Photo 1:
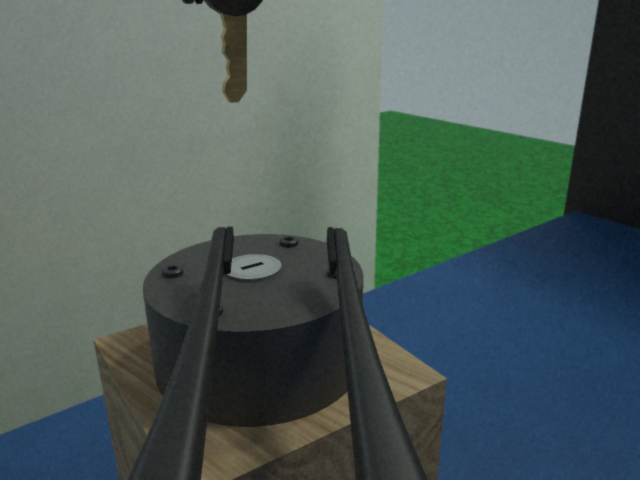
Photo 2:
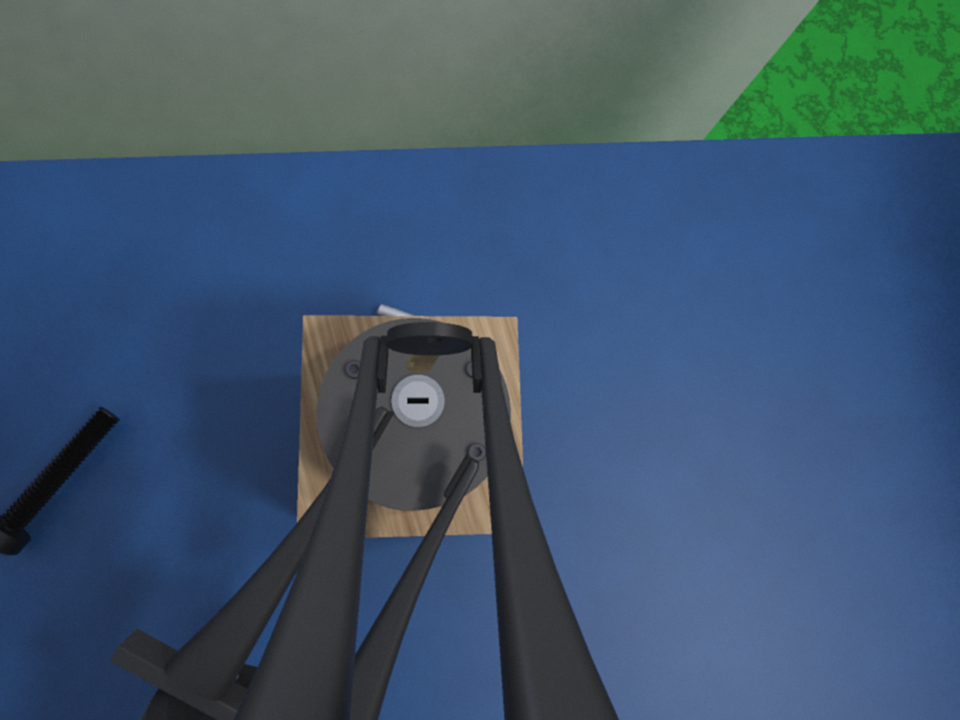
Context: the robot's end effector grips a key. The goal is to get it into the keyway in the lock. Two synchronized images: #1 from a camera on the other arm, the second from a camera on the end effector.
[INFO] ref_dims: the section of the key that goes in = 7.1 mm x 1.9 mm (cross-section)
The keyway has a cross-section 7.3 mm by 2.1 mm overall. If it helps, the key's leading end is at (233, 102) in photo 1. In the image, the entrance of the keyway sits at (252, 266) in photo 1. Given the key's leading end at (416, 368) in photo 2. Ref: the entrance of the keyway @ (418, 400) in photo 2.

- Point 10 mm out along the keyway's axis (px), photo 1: (250, 235)
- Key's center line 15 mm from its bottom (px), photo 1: (232, 43)
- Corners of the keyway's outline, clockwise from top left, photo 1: (239, 267), (261, 261), (264, 264), (242, 270)
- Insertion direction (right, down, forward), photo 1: [0.01, 0.92, 0.38]
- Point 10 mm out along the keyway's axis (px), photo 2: (419, 395)
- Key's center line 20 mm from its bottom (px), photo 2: (424, 351)
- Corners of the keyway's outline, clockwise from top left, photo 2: (407, 397), (429, 397), (429, 403), (407, 403)
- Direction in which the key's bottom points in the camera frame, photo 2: [-0.18, 0.23, 0.96]
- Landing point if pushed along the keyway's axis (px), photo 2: (411, 397)
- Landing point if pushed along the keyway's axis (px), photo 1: (243, 266)
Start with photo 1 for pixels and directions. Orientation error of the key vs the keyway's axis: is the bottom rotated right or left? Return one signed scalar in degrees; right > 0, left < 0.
-3
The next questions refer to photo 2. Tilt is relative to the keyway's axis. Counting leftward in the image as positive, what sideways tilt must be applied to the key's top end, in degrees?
4°
